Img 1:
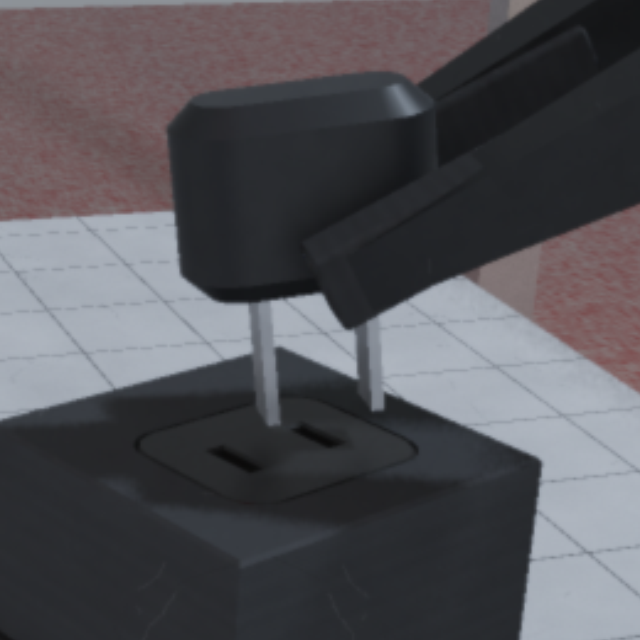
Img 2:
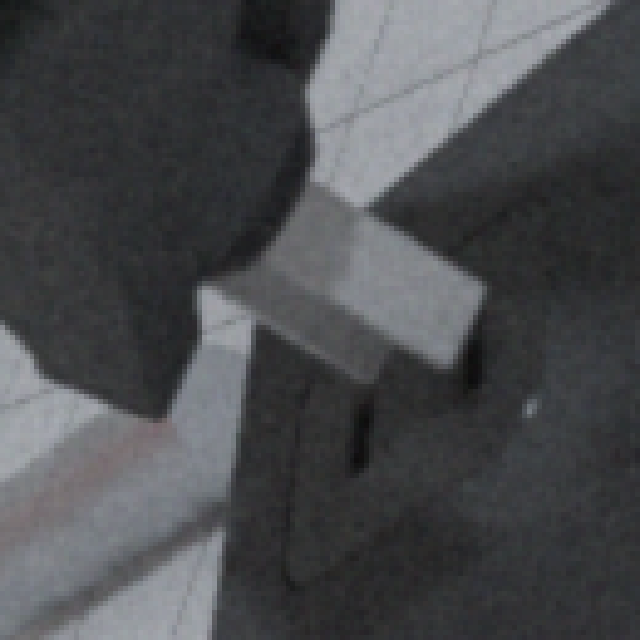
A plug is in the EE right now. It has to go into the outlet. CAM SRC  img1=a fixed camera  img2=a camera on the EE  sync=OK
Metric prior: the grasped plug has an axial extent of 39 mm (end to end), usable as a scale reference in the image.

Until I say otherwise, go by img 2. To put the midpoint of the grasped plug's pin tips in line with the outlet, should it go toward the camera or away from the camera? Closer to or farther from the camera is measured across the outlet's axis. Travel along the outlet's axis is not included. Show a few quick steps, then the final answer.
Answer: Img 2: tip at (429, 340), outlet at (413, 393)
Img 1: tip at (320, 411), outlet at (276, 446)
Let g be the gap along the axis, d the offset away from img 2's camera, and s the offset downward in img 2
s ≈ -3.8 mm
In img 2 it looks 0.9 mm out along the axis: 0.9 g + 0.44 d = 0.9
In img 1 it looks 4.9 mm across the axis (right is positive): -1.0 d - 0.04 s = 4.9
Solving: g = 3.3 mm, d = -4.7 mm
Answer: away
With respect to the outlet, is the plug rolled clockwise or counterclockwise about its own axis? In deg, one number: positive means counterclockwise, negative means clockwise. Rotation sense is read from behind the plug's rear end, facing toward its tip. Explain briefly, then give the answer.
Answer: Across its tip, its midline runs from (410, 379) to (447, 301)
Matched to the outlet, that would run from (422, 371) to (436, 309)
So it's rolled about 30° clockwise
Answer: -30
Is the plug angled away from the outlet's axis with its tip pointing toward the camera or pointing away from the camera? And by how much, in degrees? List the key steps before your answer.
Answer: Tip at (429, 340)
10 mm back along its center line: (311, 268)
If it were straight, that would be at (316, 273)
The difference has a component of 7.9 px away from the camera
At about 5.82 px/mm, that's 7.9 / 5.82 = 1.4 mm
Its rear end leans asin(1.4 / 10) = 8° that way, so its tip points toward the camera
Answer: toward, 8°
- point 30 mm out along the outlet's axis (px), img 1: (293, 203)
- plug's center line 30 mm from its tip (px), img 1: (303, 168)
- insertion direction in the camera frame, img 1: [-0.04, 0.93, 0.37]
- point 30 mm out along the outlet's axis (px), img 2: (67, 192)
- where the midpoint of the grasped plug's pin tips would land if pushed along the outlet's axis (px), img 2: (466, 362)
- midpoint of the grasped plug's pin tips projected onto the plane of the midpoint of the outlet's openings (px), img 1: (318, 437)
